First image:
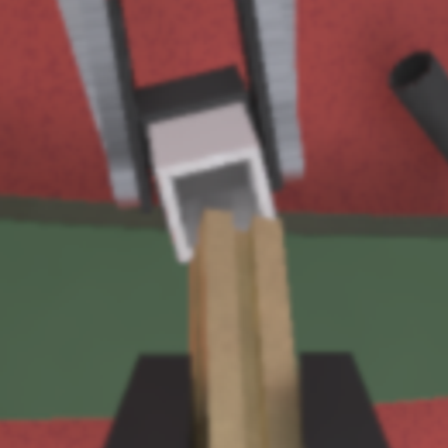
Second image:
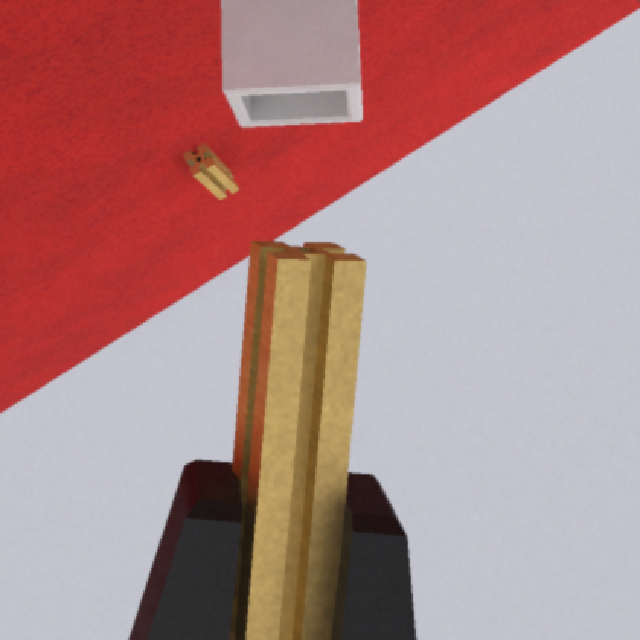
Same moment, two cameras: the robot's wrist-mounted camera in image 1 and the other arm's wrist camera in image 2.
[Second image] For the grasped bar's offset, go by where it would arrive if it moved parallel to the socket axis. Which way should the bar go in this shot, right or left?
It should go left.

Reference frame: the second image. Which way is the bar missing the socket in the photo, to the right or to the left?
It's missing it to the right.

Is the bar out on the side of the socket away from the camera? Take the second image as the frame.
No

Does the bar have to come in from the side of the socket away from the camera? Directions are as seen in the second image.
No

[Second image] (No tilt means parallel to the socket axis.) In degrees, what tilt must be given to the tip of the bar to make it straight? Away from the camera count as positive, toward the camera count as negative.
+19°

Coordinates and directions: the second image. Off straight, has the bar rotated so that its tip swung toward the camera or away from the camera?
Toward the camera

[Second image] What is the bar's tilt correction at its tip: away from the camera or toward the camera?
The tip needs 19° away from the camera.

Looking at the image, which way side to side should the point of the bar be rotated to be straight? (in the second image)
Left

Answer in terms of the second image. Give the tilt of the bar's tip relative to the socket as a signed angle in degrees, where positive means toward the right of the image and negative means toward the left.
+7°
